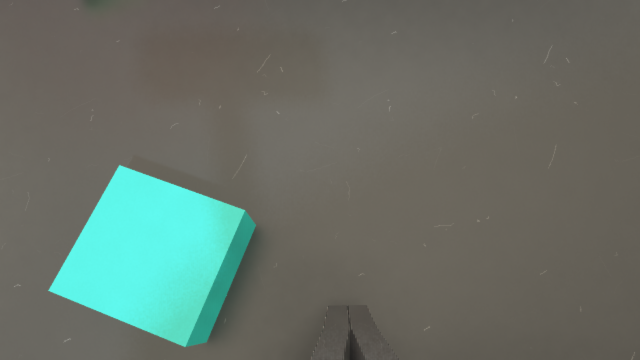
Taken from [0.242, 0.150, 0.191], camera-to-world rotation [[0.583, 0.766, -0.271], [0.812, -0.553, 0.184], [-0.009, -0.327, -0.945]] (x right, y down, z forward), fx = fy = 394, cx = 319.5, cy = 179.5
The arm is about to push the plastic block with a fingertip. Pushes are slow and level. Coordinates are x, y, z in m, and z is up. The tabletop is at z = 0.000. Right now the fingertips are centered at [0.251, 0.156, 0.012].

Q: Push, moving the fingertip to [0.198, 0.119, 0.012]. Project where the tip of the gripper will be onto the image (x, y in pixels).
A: [210, 272]

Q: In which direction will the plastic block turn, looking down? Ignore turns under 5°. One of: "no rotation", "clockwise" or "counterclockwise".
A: no rotation

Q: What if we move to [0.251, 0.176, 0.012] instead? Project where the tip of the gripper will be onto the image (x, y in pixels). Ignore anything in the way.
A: [383, 296]

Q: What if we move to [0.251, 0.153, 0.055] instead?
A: [348, 331]

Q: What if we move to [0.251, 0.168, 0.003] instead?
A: [367, 307]
